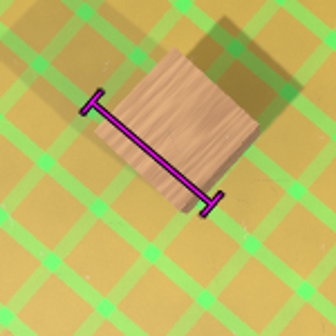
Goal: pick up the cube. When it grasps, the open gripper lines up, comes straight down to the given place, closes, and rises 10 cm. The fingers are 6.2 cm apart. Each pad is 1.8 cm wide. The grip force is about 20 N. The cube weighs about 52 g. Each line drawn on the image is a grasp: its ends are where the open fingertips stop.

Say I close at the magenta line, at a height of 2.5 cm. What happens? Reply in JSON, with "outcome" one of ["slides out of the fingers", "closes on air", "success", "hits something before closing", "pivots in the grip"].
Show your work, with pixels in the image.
Open fingertips: (91, 102) and (211, 204)
Way in: clear.
The fingers overlap it by 1.9 cm from their tips.
Width at the pads: 4.4 cm
Once gripped, the pads press on it head-on.
Weight: about 52 g
Center of mass: (180, 133), 1.5 cm horizontally from the middle of where it's gripped
The pads can hold that.
Answer: {"outcome": "success"}
